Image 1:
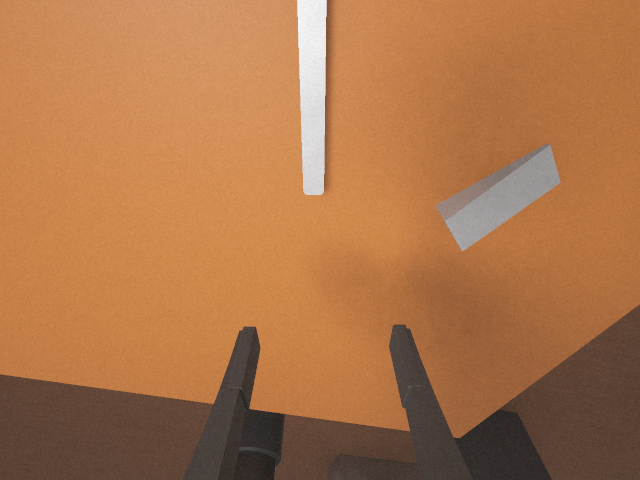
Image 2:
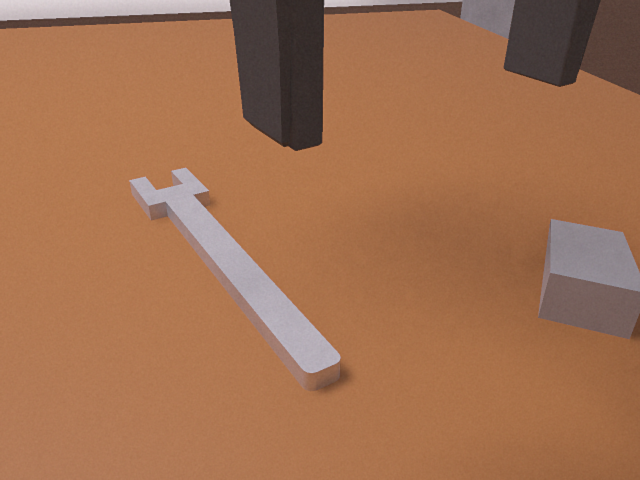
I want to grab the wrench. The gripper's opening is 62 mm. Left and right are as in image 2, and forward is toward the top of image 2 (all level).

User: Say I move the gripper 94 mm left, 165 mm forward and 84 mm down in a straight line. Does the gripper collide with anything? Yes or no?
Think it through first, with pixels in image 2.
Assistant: Path of the gripper's tip: [428, 100] to [182, 153]
Height above the table: 102 mm to 18 mm
Nothing is in the way.
Answer: No
